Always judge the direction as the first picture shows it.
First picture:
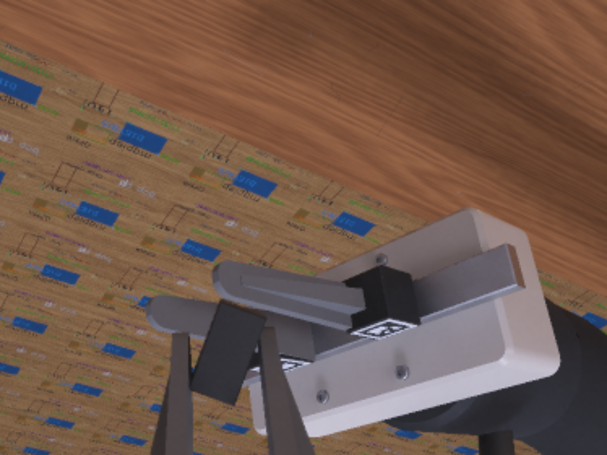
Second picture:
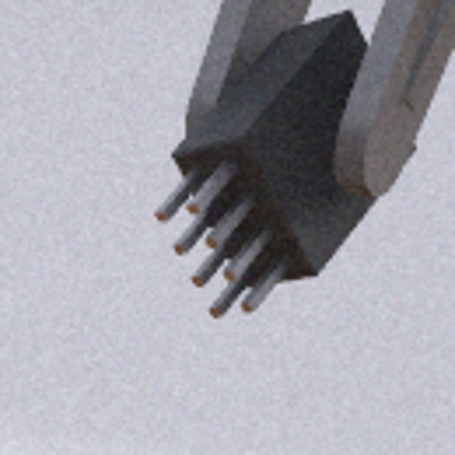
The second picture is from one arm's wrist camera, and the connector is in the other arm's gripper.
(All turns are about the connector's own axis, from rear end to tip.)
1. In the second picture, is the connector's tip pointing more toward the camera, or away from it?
Toward
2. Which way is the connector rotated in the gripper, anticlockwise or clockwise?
Clockwise
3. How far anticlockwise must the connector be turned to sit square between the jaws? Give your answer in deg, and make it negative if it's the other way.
24
